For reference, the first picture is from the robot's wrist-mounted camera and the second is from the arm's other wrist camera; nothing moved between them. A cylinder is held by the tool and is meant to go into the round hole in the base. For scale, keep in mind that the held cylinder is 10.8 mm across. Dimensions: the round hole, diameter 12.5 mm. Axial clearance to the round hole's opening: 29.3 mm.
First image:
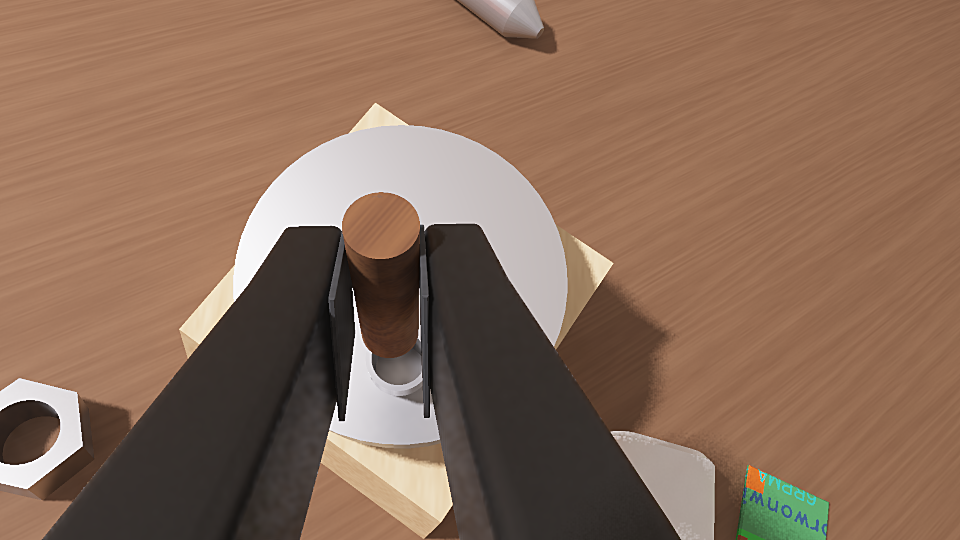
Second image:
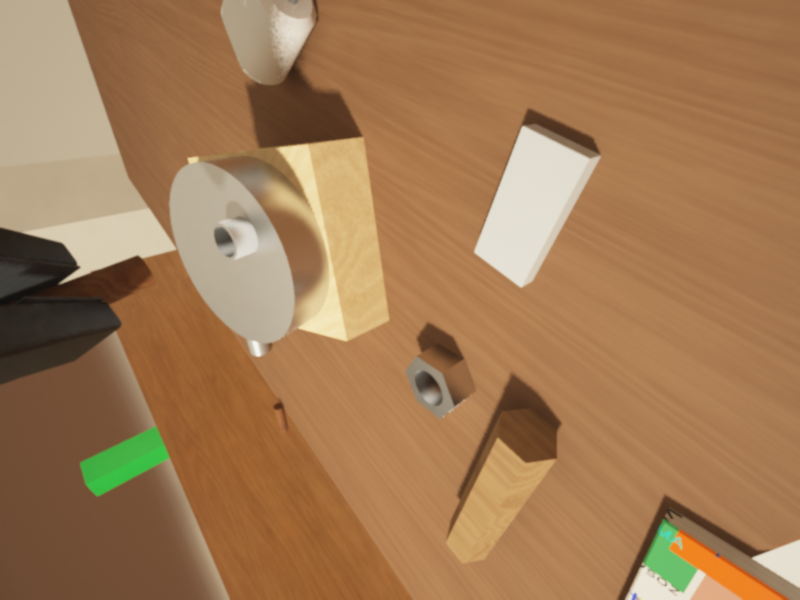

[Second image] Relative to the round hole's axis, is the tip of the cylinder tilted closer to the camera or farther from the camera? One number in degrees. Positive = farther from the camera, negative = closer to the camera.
-9

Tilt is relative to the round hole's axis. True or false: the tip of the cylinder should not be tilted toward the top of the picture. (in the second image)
True

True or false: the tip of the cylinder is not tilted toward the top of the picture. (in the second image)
False

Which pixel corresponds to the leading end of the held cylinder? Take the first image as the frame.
[390, 331]

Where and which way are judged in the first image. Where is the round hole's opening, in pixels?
[398, 357]

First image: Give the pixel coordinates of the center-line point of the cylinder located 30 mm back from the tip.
[383, 256]

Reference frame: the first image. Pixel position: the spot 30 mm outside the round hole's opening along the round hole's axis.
[394, 330]

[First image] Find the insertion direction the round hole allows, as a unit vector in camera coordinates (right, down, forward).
[-0.09, 0.29, 0.95]

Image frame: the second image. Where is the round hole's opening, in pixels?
[224, 241]

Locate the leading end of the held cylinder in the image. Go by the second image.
[146, 270]

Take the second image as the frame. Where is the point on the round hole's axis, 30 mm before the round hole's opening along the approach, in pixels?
[142, 268]

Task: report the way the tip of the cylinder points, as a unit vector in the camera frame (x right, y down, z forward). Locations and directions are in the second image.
[0.65, -0.47, 0.60]

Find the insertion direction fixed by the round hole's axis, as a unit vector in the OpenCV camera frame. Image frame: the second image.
[0.55, -0.40, 0.73]

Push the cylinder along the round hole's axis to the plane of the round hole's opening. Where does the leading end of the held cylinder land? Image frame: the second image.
[225, 243]

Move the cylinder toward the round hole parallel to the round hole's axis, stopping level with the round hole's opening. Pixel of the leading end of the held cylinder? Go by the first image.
[394, 357]

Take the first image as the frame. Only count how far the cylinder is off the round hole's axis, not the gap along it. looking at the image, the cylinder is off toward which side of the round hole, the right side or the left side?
the left side

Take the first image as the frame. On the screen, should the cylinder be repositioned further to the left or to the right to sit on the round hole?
It should be repositioned further to the right.
